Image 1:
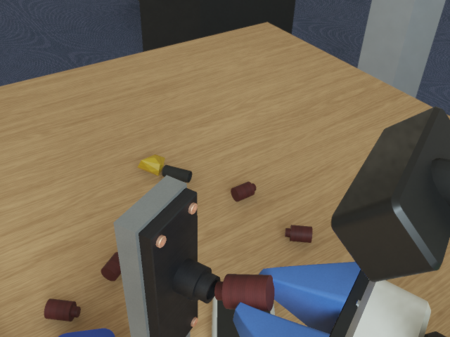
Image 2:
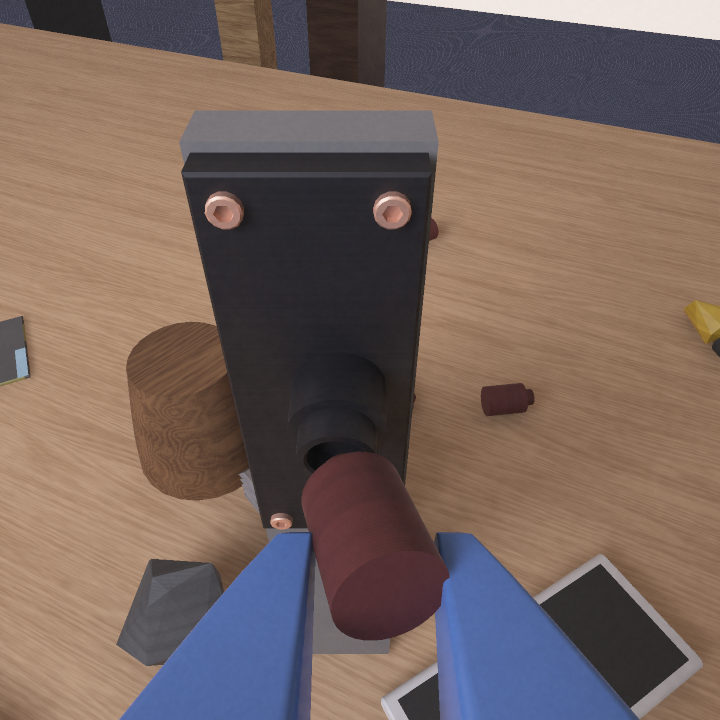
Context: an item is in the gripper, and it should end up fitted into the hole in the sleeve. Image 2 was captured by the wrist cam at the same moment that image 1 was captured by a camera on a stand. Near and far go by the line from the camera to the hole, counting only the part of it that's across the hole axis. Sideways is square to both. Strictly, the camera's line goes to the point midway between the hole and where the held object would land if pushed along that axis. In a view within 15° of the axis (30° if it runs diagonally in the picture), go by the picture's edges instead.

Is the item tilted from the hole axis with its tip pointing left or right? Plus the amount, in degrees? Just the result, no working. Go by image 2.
Left, 15°
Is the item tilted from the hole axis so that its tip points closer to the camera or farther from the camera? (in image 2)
Farther
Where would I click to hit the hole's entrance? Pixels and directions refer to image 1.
(212,290)
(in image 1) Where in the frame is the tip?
(217,290)
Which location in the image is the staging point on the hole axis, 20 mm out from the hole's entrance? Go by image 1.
(248,307)
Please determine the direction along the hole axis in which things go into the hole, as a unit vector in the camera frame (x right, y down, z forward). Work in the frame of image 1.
[-0.87, -0.33, 0.37]
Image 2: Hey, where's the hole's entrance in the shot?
(336,461)
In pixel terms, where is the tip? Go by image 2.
(343,473)
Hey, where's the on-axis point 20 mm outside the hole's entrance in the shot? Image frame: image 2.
(332,572)
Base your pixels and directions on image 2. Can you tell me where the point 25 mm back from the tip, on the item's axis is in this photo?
(388,588)
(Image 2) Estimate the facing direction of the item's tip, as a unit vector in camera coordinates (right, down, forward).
[-0.27, -0.46, 0.85]
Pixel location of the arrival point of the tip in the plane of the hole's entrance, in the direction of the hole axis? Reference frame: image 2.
(343,463)
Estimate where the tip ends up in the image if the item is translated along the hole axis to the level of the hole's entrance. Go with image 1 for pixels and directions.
(214,289)
